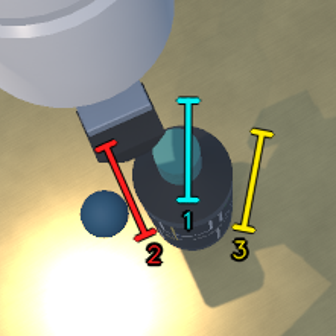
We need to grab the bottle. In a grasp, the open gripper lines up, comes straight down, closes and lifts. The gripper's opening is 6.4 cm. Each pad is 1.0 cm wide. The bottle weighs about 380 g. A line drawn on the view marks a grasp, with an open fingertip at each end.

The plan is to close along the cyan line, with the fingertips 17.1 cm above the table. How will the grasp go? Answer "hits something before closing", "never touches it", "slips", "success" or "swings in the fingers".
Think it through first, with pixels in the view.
Open fingertips: (188, 100) and (187, 200)
Way in: clear.
The fingers overlap it by 2.2 cm from their tips.
Width at the pads: 2.8 cm
Once gripped, the pads press on it head-on.
Weight: about 380 g
Center of mass: (187, 191), 0.6 cm horizontally from the middle of where it's gripped
The pads can hold that.
Answer: success
